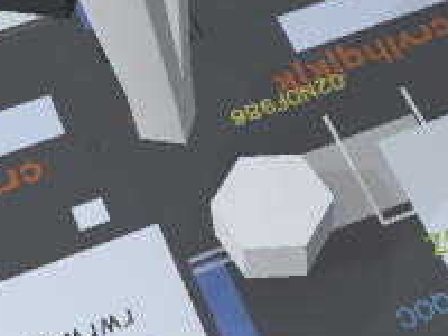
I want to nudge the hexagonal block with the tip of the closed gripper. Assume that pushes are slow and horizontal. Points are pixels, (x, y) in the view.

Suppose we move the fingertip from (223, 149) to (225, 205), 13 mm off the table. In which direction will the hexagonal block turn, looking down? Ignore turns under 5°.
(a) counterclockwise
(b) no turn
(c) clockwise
a
